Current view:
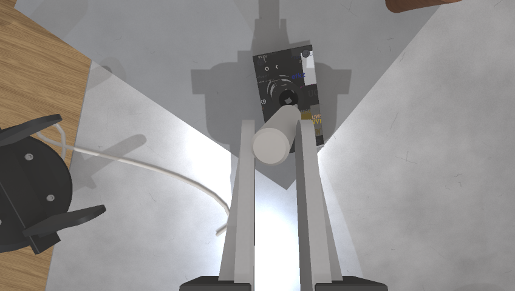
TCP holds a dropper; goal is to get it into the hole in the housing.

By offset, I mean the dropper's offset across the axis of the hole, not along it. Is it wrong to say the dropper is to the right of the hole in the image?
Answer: No
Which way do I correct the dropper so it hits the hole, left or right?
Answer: left
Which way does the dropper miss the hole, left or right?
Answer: right
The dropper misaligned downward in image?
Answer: Yes
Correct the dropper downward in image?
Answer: No
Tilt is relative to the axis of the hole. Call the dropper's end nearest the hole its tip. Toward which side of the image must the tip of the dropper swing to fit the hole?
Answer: Left
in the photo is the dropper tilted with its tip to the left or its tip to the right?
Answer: right
